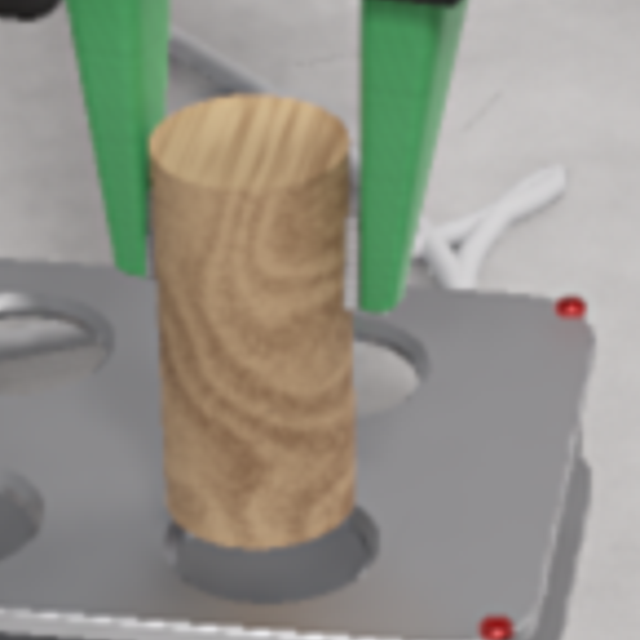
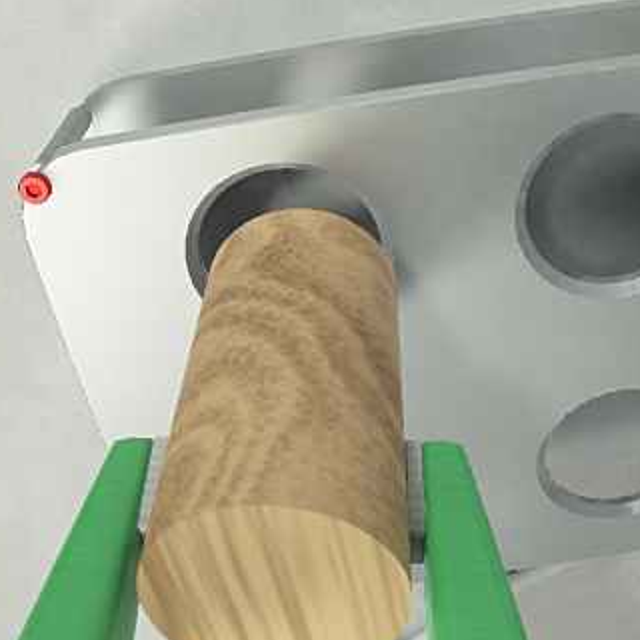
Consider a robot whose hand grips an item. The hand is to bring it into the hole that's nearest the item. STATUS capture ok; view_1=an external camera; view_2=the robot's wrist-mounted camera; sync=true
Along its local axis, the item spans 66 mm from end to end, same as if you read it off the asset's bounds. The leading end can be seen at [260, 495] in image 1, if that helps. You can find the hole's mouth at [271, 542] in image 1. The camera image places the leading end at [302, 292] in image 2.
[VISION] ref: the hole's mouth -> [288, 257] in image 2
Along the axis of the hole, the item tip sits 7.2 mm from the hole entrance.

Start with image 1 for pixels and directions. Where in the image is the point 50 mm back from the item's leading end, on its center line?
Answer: [252, 230]
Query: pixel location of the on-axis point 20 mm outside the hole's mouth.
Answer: [268, 439]
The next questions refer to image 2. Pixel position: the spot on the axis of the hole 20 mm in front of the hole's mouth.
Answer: [280, 323]
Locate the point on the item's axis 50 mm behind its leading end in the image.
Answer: [282, 504]
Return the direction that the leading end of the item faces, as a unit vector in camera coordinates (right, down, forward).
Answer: [0.00, -0.47, 0.88]
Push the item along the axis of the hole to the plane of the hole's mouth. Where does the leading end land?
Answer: [304, 269]
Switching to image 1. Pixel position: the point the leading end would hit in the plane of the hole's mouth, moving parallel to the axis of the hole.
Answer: [261, 531]
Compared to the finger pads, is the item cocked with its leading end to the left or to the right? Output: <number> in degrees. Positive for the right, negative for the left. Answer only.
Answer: 0
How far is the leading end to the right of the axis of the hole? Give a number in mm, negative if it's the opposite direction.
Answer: -1.7
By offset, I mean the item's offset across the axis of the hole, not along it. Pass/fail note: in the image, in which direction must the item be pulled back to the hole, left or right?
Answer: Right
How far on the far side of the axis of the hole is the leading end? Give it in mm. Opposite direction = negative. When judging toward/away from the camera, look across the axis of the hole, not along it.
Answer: 3.3
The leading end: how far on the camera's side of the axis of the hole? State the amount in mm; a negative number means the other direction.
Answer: -3.3
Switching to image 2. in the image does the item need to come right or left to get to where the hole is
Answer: left
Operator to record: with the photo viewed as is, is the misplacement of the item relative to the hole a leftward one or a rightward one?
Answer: Rightward
